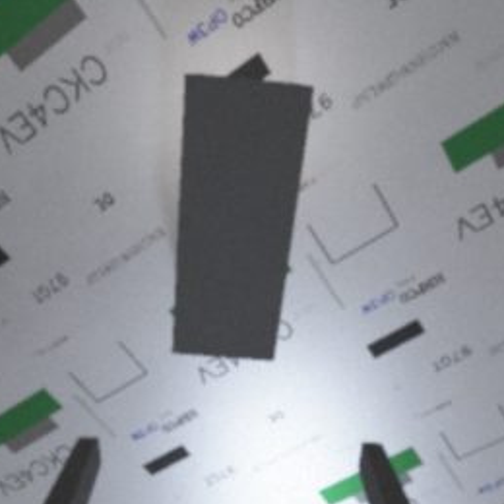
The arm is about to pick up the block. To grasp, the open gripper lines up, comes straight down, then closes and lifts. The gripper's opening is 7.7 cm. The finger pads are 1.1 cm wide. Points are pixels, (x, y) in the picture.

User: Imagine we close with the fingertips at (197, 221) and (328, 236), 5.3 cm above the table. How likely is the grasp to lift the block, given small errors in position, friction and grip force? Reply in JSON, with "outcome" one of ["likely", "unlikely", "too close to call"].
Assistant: {"outcome": "unlikely"}
